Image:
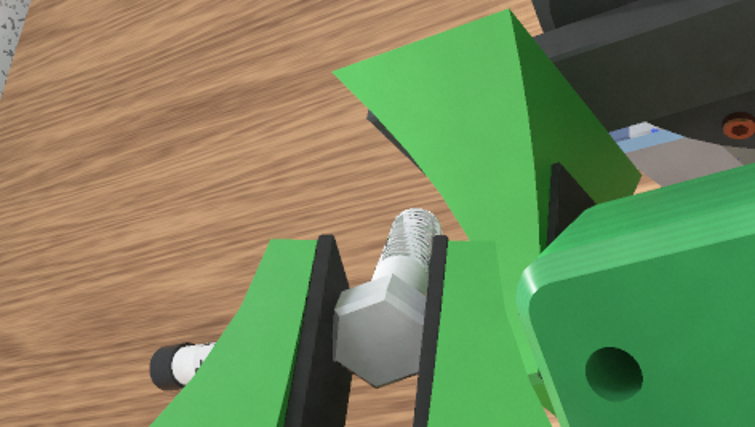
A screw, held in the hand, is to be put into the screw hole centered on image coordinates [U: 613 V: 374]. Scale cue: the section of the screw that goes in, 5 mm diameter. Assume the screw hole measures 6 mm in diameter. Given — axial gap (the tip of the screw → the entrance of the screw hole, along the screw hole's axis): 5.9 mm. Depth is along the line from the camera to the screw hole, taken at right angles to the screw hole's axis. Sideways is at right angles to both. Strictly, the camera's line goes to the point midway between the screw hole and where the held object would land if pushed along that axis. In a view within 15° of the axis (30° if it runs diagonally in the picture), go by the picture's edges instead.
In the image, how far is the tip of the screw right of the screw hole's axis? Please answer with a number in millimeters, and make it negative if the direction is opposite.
-23.7

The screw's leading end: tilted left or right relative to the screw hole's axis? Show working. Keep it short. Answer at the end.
Leading end at (417, 230)
20 mm back along its center line: (382, 336)
If it were straight, that would be at (304, 312)
The difference has a component of 73.8 px right
At about 12.43 px/mm, that's 73.8 / 12.43 = 5.9 mm
Its tail end leans asin(5.9 / 20) = 17° that way, so its leading end points left
Answer: left
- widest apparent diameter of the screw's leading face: 50 px
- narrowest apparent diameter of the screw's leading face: 45 px
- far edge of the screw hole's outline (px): (595, 392)
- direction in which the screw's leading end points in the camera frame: [0.01, -0.32, 0.95]
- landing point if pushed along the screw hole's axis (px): (443, 211)
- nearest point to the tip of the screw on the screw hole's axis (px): (595, 402)
